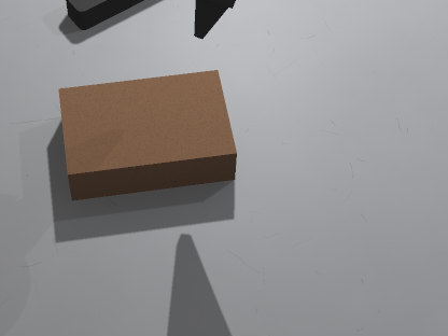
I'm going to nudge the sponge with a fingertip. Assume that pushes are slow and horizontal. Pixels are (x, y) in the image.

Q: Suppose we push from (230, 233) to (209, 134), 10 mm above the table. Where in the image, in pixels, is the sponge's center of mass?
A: (146, 134)

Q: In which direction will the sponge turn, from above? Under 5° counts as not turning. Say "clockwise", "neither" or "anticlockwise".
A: anticlockwise
